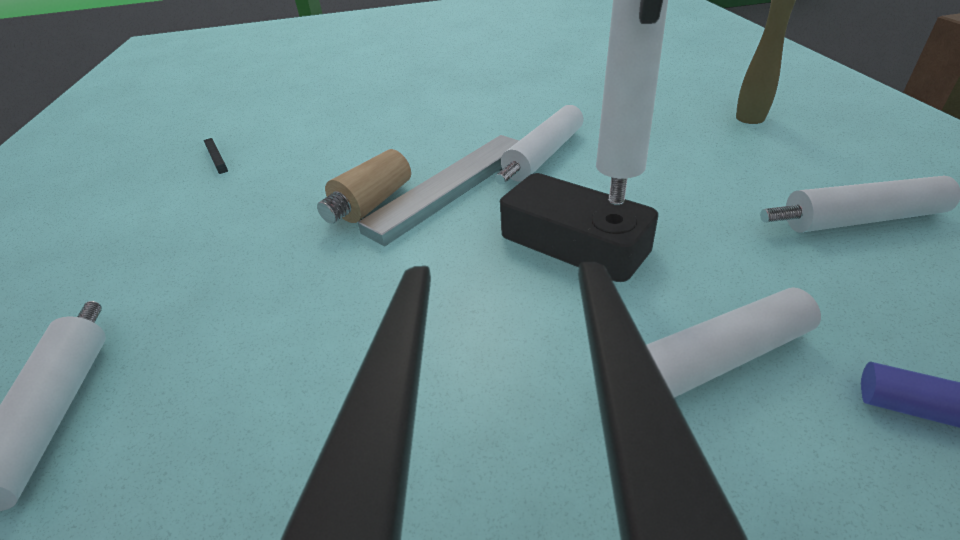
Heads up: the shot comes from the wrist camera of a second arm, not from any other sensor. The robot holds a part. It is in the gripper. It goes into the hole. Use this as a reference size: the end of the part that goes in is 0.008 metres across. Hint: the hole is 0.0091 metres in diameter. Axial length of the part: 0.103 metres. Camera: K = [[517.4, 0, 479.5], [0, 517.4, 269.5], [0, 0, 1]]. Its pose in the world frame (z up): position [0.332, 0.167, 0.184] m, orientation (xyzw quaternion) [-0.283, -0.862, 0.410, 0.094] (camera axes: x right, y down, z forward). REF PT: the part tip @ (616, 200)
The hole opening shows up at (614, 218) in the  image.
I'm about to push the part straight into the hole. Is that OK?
Yes. It's lined up and straight, so push it straight in.

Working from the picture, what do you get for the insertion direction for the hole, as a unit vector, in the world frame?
[0.00, 0.00, -1.00]

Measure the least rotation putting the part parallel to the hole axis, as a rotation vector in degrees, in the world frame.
[0, 0, 0]

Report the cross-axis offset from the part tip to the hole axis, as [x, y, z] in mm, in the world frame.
[0.1, 0.0, 0.0]
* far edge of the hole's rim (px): (614, 213)
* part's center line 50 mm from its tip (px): (627, 105)
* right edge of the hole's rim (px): (623, 219)
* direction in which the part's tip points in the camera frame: [0.07, 0.76, 0.65]
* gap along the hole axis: 11.1 mm
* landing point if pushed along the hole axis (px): (614, 218)
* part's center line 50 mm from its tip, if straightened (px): (627, 105)
